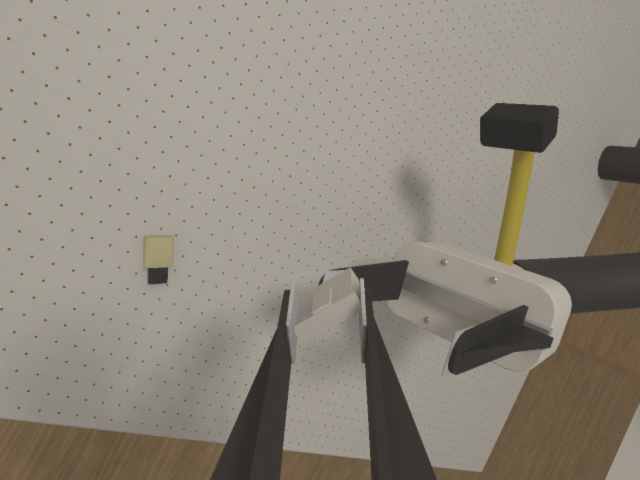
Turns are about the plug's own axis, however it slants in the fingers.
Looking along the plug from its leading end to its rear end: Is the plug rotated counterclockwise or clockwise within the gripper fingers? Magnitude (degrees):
Clockwise, 32 deg
